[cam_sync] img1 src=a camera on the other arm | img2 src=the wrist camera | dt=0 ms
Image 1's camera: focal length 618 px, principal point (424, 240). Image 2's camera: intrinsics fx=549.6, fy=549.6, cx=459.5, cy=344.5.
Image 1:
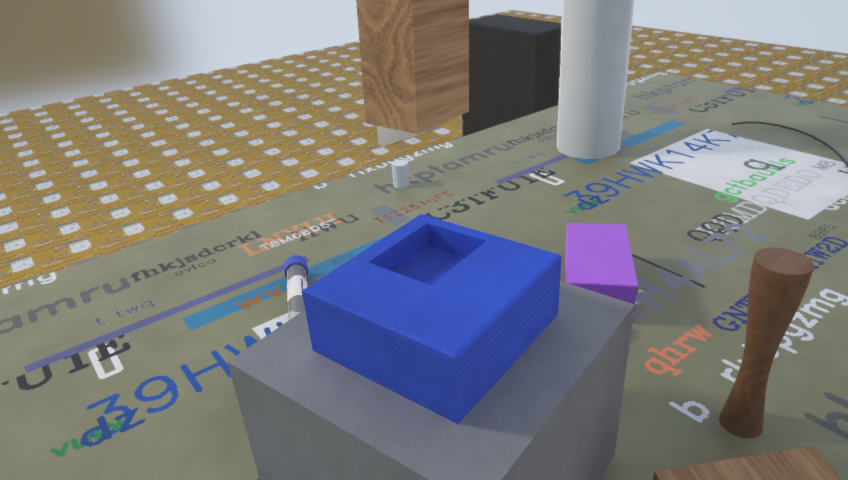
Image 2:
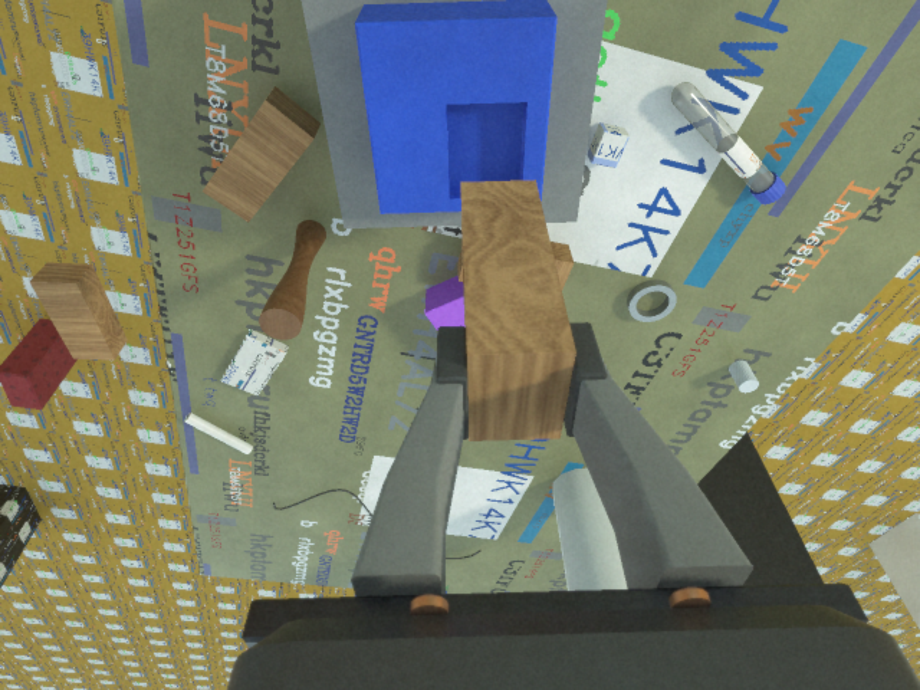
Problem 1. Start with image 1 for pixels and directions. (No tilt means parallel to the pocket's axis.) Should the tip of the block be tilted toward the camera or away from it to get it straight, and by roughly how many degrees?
Away from the camera, 2°
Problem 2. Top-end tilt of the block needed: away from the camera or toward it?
The top end needs tilting 2° toward the camera.
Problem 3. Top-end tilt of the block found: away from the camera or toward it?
The top end is tilted 2° away from the camera.
